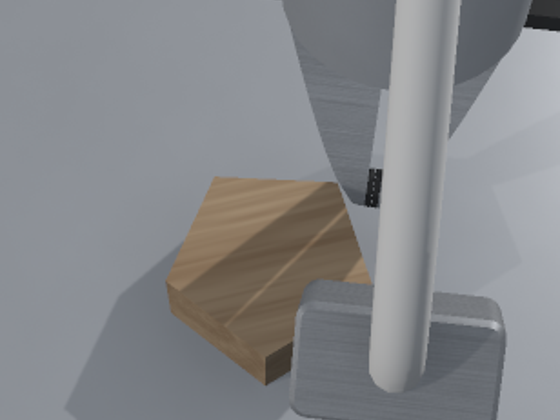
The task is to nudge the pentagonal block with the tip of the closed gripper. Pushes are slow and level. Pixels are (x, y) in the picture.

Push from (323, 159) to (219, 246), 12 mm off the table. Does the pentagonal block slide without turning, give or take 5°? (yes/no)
no
